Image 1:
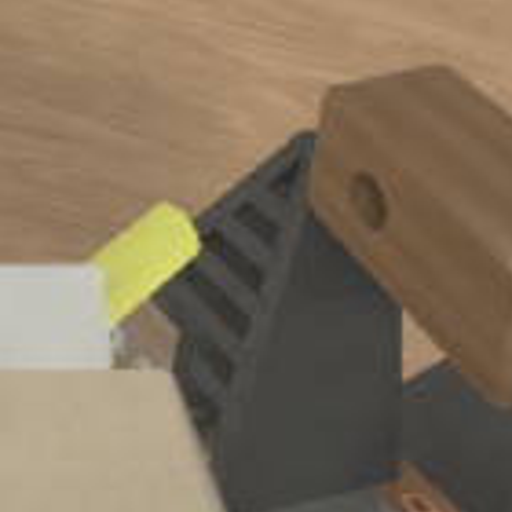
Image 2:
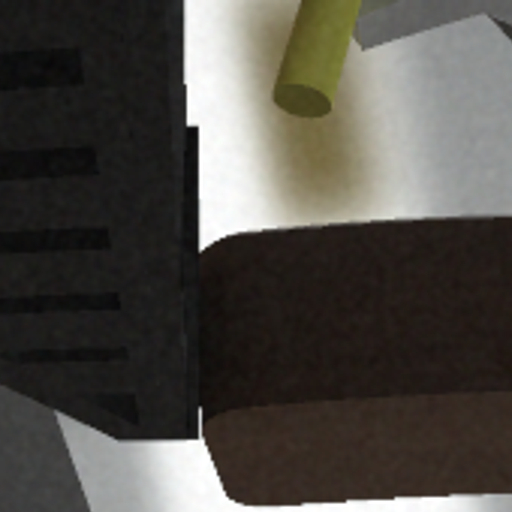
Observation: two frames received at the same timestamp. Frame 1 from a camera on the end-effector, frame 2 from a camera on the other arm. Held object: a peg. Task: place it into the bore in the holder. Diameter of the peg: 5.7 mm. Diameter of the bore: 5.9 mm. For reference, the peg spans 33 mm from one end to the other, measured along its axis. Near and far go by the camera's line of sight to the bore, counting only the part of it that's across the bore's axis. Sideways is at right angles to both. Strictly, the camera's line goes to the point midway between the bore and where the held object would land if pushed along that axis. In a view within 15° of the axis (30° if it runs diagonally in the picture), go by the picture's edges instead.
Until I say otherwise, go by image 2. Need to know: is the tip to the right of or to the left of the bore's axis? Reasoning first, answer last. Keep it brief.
Tip at (301, 101), bore at (340, 280)
Gap along the axis ≈ 22.6 mm
Pushed straight in, it lands at (321, 288)
Its miss has a component of 19.8 px to the left
Scale that way ≈ 12.46 px/mm
Offset = 19.8 / 12.46 = 1.6 mm
Answer: Left

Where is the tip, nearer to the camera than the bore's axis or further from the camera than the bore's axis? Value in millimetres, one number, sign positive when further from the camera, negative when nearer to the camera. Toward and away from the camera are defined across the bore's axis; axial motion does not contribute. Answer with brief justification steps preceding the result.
Image 2: tip at (301, 101), bore at (340, 280)
Image 1: tip at (176, 229), bore at (367, 200)
Let g be the gap along the axis, d the offset away from image 2's camera, and s the offset to the right in image 2
s ≈ -1.6 mm
In image 2 it looks 17.8 mm out along the axis: 0.81 g - 0.59 d - 0.01 s = 17.8
In image 1 it looks -1.8 mm across the axis (down is positive): -0.69 d + 0.73 s = -1.8
Solving: g = 22.6 mm, d = 0.9 mm
Answer: 0.9

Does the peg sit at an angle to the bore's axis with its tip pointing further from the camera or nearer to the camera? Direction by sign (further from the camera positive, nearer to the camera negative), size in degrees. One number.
11
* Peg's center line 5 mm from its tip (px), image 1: (142, 257)
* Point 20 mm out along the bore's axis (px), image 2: (320, 111)
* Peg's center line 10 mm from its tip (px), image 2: (324, 25)
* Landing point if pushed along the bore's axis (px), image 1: (359, 183)

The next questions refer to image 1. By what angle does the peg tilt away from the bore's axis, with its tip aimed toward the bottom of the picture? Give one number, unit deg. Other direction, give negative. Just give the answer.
-20

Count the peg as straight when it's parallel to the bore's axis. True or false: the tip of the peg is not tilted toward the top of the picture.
False

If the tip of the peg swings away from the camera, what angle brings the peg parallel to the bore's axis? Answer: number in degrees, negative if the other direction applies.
-5

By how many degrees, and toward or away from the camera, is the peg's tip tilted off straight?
5 degrees, away from the camera.
